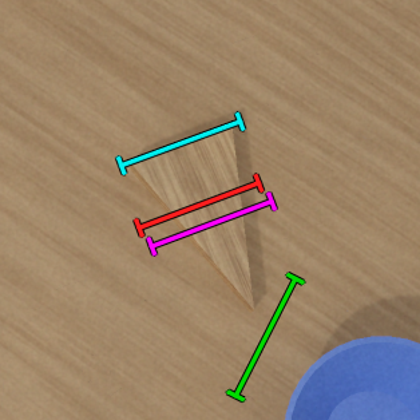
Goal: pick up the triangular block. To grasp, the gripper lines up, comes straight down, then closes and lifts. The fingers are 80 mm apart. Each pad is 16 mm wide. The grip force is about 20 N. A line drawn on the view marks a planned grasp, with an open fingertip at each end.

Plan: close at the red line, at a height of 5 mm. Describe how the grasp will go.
It's held firmly, and lifts cleanly.
